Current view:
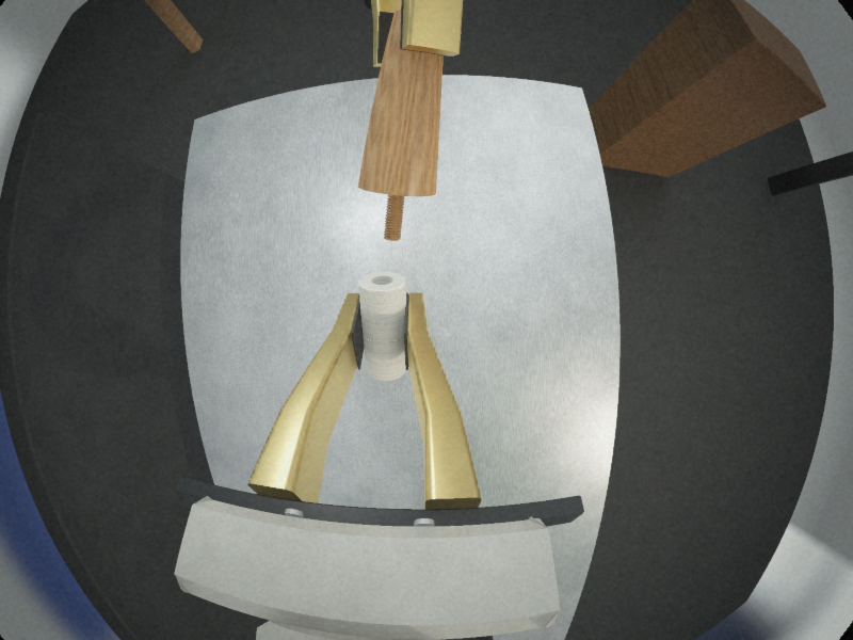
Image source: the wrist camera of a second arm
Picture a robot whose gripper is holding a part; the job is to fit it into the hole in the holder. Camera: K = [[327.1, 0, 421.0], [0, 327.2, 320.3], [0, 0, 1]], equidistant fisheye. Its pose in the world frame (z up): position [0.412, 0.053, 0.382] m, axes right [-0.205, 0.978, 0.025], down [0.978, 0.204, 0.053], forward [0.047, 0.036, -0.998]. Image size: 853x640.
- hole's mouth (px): (382, 280)
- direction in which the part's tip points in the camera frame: [-0.12, 0.85, 0.52]
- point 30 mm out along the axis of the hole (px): (380, 207)
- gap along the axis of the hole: 11.2 mm
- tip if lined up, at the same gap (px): (381, 254)
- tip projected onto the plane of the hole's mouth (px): (392, 261)
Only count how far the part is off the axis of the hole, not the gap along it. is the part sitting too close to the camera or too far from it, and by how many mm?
too far from the camera, 21.3 mm
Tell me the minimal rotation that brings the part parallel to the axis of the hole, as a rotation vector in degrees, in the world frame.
[3, 0, 5]
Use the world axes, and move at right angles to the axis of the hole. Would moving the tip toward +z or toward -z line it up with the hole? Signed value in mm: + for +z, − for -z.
19.1
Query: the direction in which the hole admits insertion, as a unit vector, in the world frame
[0.87, 0.17, -0.47]
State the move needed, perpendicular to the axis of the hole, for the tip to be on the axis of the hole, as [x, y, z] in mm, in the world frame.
[10.5, -0.7, 19.1]
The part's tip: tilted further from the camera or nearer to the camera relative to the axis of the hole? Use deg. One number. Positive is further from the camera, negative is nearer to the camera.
1
